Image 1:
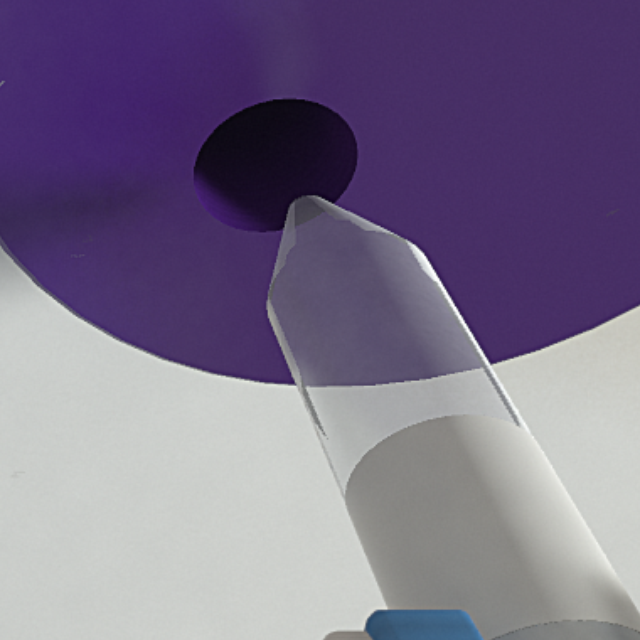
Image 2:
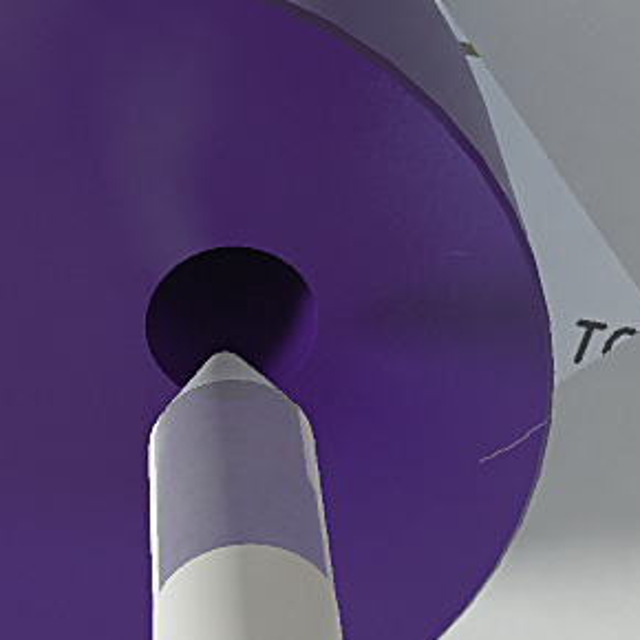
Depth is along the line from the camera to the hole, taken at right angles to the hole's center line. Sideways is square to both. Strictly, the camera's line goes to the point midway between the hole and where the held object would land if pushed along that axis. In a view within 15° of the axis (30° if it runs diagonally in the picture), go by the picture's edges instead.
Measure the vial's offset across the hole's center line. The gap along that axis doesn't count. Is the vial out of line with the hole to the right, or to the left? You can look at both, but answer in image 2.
left

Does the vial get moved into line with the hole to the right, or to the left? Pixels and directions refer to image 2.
right

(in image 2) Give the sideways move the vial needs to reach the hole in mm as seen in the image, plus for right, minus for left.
+0.9 mm
